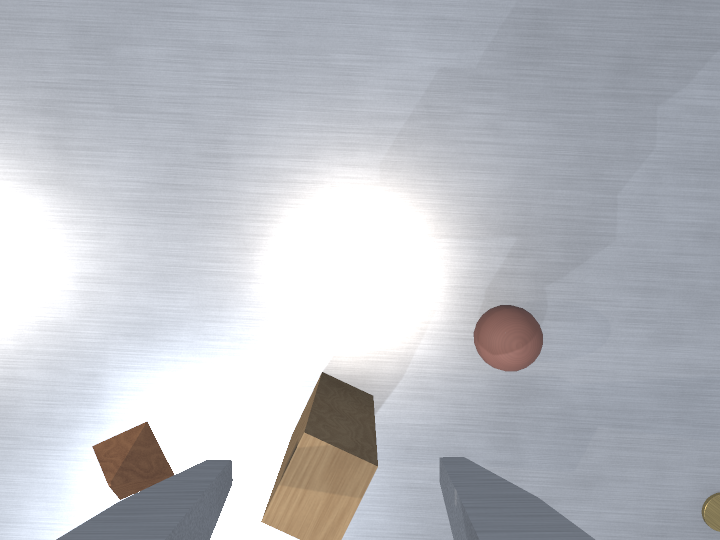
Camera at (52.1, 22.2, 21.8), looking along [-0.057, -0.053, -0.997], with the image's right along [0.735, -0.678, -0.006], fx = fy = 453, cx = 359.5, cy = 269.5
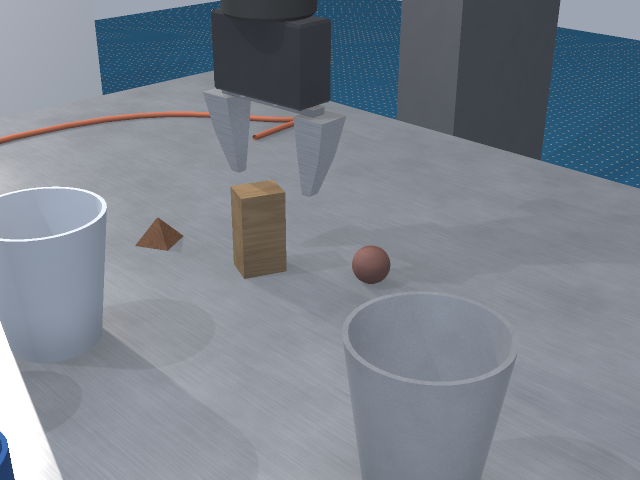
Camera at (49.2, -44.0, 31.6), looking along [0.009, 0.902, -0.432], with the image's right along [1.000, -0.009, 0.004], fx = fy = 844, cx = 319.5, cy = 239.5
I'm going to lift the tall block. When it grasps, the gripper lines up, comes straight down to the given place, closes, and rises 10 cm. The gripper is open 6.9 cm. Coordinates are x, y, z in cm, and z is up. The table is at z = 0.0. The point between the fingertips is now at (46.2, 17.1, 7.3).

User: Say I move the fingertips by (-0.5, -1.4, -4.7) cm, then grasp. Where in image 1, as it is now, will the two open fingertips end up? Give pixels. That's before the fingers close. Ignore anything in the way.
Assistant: (276, 446) and (434, 444)

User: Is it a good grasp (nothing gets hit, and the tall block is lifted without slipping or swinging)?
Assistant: Yes

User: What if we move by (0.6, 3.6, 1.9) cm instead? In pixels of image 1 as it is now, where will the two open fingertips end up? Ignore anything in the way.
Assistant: (140, 404) and (381, 401)
